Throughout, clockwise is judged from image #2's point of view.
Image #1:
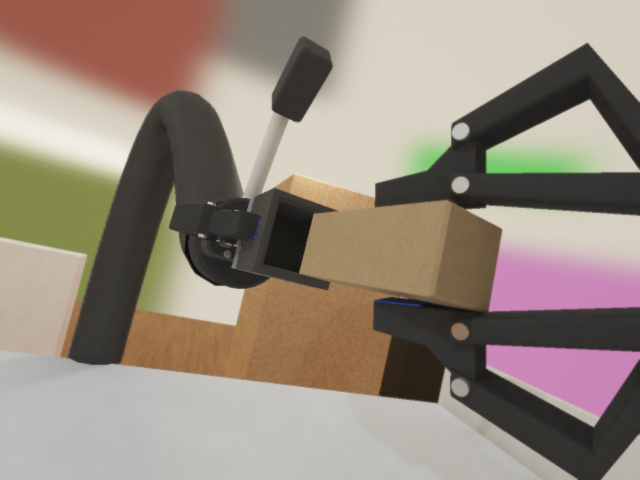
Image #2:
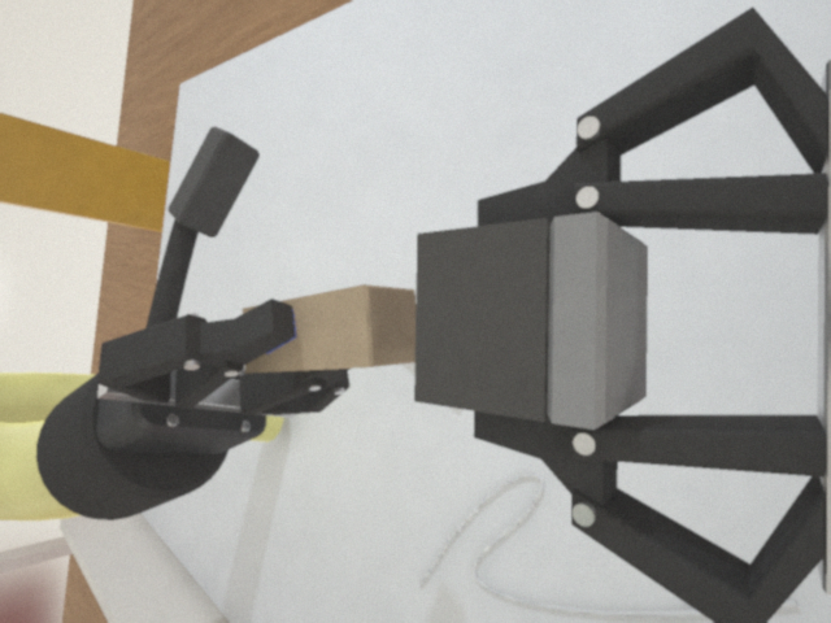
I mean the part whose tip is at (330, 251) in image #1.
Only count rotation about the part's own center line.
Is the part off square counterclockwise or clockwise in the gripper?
counterclockwise

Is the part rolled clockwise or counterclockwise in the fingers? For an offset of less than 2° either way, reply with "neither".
counterclockwise
